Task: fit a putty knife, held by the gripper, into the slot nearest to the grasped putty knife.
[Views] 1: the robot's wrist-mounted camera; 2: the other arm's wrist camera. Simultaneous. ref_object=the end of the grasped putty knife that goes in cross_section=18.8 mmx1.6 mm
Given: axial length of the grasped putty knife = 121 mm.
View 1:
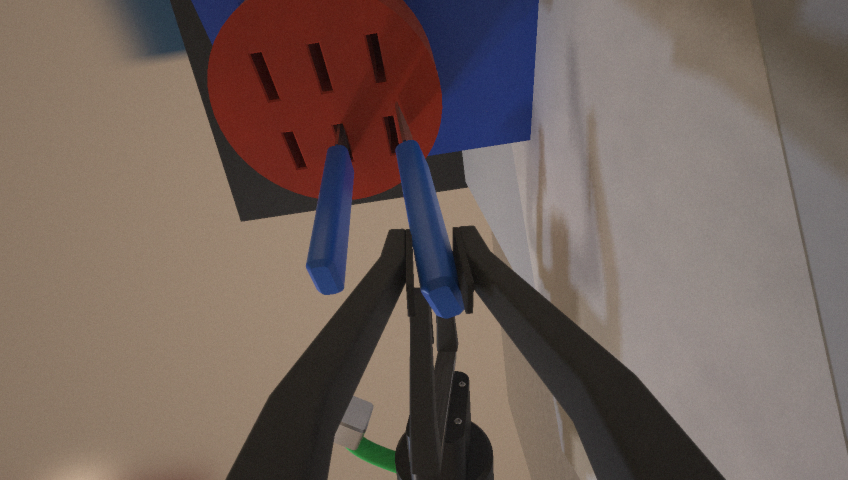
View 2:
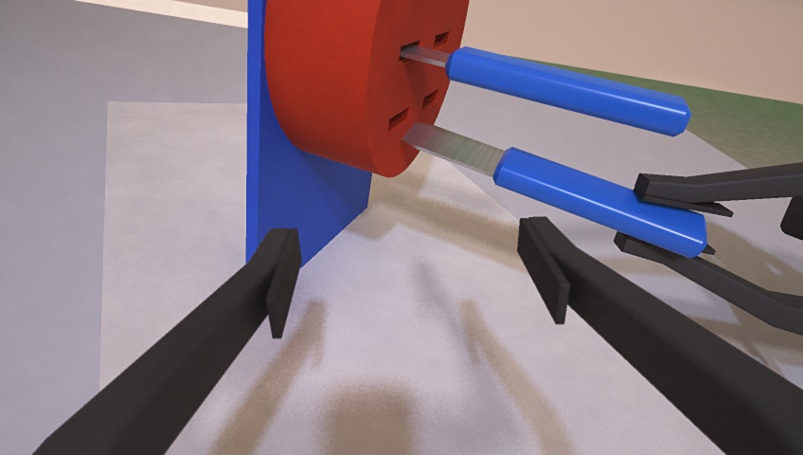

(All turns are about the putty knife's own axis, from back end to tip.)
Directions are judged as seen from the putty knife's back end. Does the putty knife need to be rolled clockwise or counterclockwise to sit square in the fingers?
Clockwise
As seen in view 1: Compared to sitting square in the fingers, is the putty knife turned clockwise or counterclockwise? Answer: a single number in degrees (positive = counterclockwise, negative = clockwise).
+20.0
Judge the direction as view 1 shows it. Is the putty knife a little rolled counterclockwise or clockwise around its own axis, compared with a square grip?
Counterclockwise
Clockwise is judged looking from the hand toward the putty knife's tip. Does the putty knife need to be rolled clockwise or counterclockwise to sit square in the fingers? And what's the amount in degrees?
20.0° clockwise
